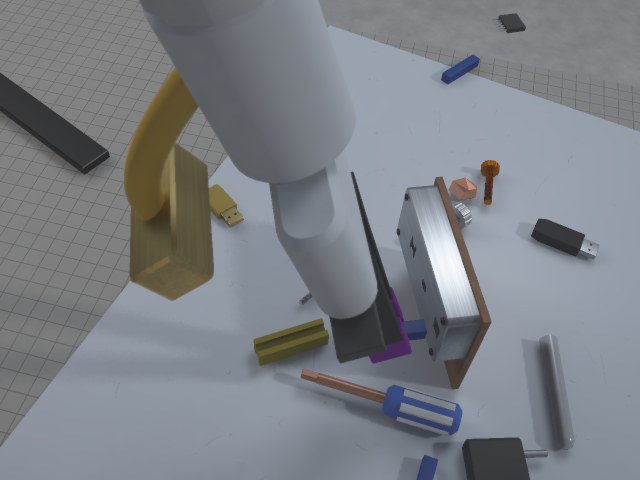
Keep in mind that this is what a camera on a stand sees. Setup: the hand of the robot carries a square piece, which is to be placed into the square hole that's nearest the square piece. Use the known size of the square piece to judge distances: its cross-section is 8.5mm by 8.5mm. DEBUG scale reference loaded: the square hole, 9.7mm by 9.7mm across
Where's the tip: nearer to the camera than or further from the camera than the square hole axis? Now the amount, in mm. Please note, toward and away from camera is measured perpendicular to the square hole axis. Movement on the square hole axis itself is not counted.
0 mm
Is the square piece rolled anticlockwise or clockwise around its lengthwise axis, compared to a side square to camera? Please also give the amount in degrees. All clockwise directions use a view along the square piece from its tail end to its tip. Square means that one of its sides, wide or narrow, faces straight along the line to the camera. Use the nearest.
Can't tell exactly from this view: probably between 7° anticlockwise and 38° anticlockwise. A closer look or another angle would help.
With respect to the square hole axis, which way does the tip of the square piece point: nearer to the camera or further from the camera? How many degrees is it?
0°
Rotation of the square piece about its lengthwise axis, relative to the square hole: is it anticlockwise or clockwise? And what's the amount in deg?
Can't tell exactly from this view: probably between 8° clockwise and 23° anticlockwise. A closer look or another angle would help.
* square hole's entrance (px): (435, 327)
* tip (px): (424, 329)
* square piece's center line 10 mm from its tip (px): (407, 330)
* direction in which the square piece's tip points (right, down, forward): [0.99, -0.09, 0.14]
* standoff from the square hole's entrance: 7 mm
